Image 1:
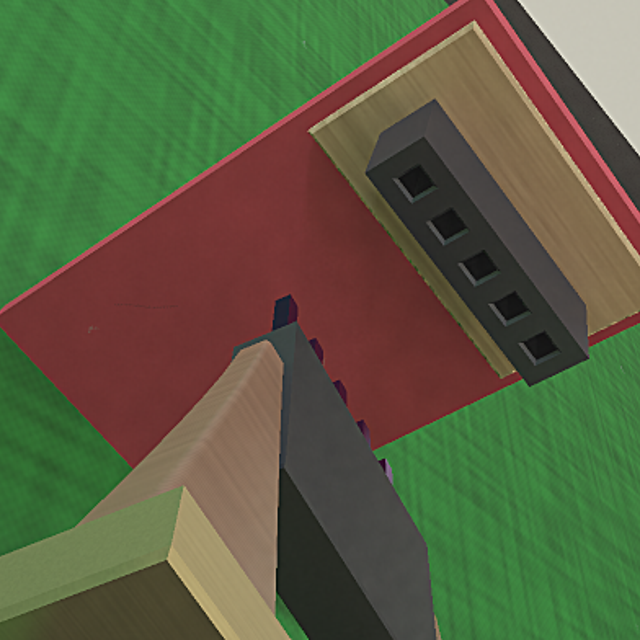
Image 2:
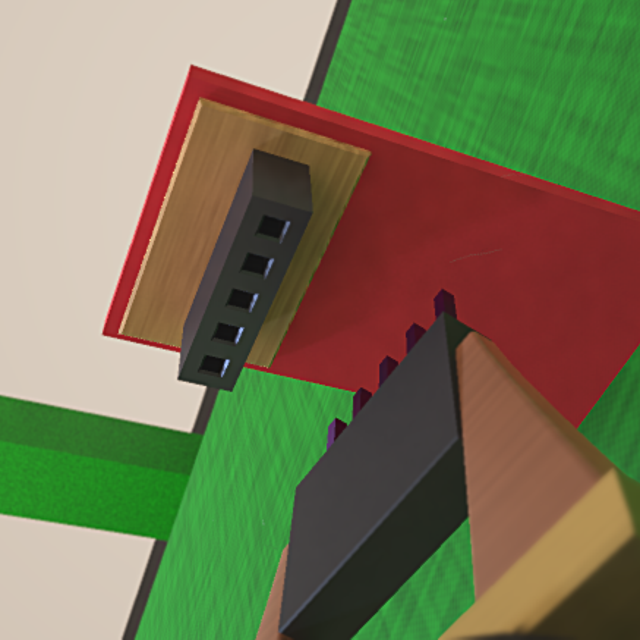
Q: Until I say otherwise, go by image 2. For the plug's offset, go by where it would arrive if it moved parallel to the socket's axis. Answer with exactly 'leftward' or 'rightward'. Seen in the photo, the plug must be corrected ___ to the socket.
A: leftward
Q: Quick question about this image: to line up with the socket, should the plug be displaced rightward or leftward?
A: It should be displaced leftward.
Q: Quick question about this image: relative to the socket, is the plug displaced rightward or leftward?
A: It's displaced rightward.
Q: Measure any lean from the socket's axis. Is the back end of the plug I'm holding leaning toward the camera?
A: Yes.
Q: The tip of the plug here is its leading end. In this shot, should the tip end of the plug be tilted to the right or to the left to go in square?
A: It should be tilted to the left.
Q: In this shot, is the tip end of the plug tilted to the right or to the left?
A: It's tilted to the right.
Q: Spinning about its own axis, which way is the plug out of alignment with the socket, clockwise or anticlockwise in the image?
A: It's out clockwise.
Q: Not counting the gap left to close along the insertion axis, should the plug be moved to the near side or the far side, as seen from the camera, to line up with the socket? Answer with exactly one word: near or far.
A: near
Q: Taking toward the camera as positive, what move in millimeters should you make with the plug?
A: 9 mm
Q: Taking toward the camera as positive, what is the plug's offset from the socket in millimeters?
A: -9 mm
